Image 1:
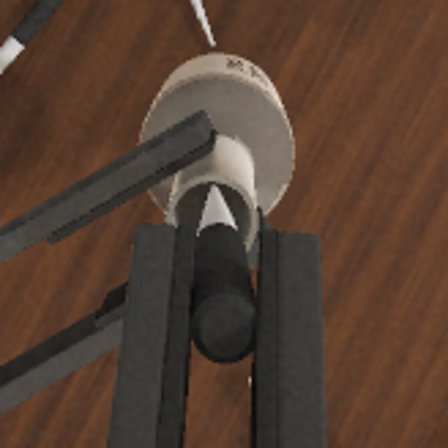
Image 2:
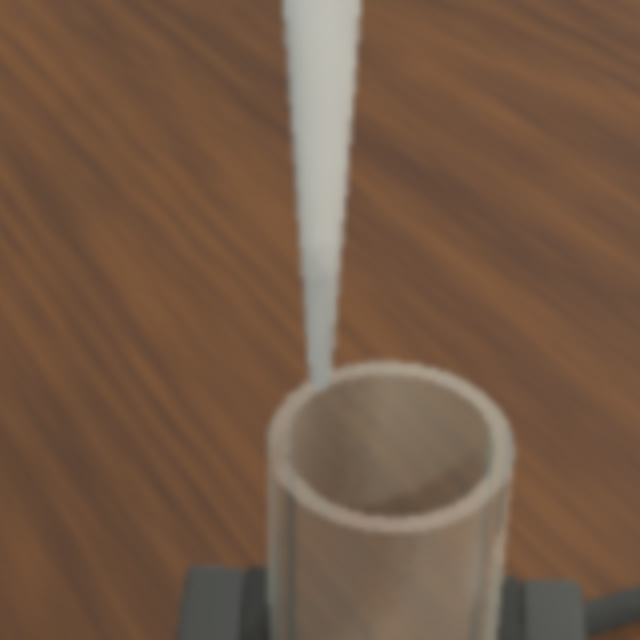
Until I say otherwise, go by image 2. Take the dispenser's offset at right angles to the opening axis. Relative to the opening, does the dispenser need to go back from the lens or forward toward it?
Forward toward the lens, 3.7 mm.
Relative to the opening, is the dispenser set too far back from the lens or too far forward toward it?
Too far back from the lens, 3.7 mm.
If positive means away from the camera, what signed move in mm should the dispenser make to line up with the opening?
-3.7 mm
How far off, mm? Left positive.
5.1 mm
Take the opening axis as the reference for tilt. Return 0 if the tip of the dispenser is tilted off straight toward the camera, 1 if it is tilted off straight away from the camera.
0
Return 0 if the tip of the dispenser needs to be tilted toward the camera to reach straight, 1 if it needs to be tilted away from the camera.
1
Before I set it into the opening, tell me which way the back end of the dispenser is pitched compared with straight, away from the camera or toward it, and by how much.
Away from the camera by 2°
